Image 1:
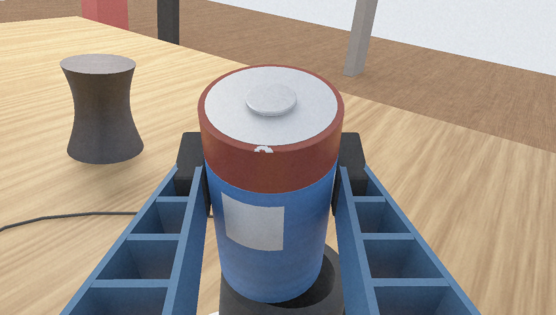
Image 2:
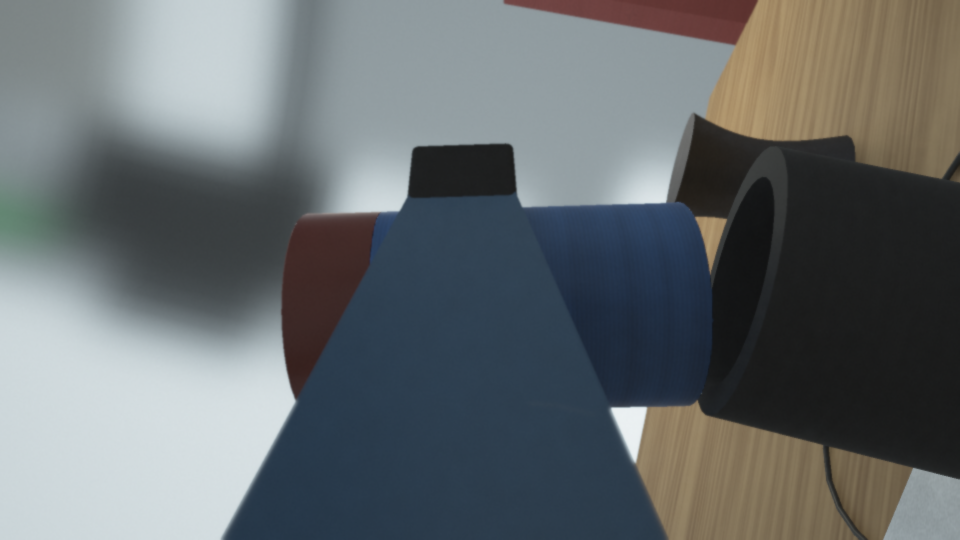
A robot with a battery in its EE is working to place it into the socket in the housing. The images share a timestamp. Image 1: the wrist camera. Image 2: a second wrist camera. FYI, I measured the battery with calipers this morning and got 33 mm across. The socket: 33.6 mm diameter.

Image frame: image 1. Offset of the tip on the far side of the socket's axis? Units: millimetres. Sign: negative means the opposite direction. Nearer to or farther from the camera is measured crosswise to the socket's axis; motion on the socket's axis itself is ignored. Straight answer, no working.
-2.4
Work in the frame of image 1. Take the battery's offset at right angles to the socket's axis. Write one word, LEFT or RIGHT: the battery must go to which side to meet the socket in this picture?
RIGHT
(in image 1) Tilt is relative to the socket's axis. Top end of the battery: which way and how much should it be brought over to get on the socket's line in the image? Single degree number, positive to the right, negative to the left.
4°
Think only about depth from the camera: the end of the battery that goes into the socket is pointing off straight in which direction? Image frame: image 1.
Away from the camera
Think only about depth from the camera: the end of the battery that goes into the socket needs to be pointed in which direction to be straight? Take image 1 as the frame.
Toward the camera
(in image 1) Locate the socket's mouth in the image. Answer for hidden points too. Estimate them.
(285, 269)
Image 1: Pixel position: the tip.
(271, 255)
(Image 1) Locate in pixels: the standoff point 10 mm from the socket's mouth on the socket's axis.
(289, 245)
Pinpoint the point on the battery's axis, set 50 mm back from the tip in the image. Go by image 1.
(271, 138)
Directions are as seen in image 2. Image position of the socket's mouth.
(734, 281)
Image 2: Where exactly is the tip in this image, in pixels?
(681, 303)
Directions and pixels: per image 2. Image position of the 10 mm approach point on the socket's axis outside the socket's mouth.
(671, 267)
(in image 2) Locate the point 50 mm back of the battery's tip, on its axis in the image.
(376, 312)
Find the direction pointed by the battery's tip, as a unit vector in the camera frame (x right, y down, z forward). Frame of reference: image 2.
[1.00, -0.03, -0.01]
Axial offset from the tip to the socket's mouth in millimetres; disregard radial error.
6.8 mm
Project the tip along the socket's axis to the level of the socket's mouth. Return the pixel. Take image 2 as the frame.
(723, 313)
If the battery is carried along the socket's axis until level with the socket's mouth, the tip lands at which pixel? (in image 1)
(269, 271)
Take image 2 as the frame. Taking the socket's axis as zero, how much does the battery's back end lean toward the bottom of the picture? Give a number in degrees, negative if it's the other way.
15
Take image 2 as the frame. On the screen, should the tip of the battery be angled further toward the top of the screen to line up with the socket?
No
